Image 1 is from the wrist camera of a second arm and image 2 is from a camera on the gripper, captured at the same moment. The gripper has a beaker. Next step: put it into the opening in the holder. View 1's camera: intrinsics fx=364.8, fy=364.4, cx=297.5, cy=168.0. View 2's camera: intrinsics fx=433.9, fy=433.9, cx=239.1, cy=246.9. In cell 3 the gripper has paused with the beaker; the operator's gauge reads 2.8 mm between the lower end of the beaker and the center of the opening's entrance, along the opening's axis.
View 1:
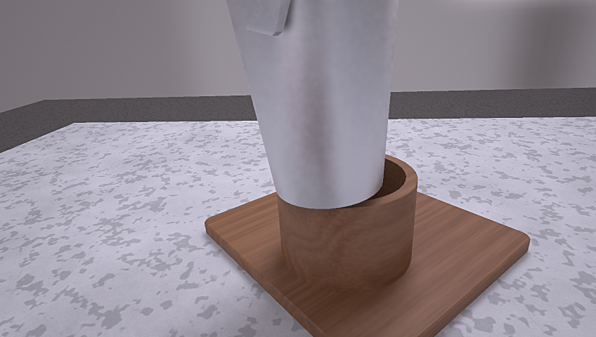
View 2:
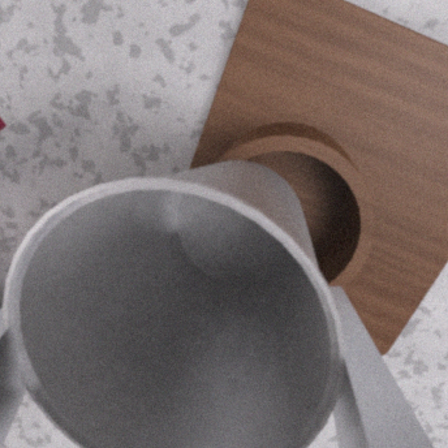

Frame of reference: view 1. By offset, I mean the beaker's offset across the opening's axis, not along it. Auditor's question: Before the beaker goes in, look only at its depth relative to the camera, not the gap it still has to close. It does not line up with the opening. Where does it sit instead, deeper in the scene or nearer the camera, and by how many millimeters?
Nearer the camera, 15.3 mm

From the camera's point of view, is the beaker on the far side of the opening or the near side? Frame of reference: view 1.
The near side

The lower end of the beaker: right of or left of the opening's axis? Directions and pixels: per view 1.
left

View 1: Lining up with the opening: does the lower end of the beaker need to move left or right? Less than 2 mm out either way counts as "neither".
right

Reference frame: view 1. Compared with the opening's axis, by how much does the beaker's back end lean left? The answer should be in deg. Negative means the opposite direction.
3

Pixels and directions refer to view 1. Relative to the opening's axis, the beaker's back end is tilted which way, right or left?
left

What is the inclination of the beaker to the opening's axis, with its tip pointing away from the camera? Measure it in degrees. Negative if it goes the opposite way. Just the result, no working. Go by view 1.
1
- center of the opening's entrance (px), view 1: (345, 173)
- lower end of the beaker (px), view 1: (328, 181)
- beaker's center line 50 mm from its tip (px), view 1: (319, 82)
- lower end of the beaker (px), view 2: (238, 226)
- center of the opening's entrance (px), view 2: (281, 228)
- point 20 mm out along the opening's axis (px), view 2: (280, 246)
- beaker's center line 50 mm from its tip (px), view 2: (211, 272)
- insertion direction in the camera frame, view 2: [0.12, -0.37, 0.92]
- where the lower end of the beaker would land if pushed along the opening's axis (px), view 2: (239, 224)
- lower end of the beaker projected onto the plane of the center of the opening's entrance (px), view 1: (328, 186)

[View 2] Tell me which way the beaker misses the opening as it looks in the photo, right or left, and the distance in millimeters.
Left, 17.6 millimeters

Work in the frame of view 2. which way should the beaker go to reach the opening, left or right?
right
